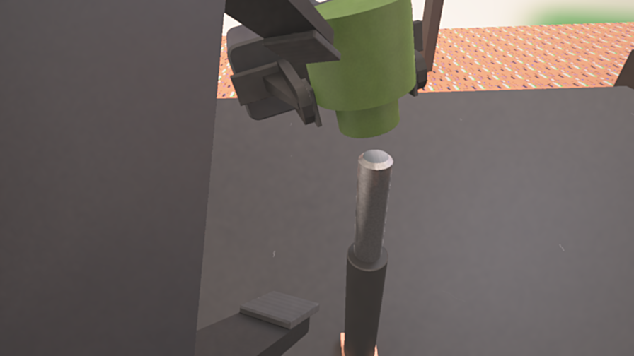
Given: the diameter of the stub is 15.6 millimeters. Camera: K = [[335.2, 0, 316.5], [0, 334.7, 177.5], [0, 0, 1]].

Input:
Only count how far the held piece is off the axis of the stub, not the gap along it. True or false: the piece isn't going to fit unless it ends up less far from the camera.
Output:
True
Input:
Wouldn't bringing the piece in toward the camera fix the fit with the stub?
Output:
Yes
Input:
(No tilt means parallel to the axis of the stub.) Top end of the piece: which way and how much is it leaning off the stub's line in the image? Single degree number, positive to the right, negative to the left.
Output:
-11.0°
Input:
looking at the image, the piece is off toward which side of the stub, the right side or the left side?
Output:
the left side
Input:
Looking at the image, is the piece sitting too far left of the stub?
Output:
Yes
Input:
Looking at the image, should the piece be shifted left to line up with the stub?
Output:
No
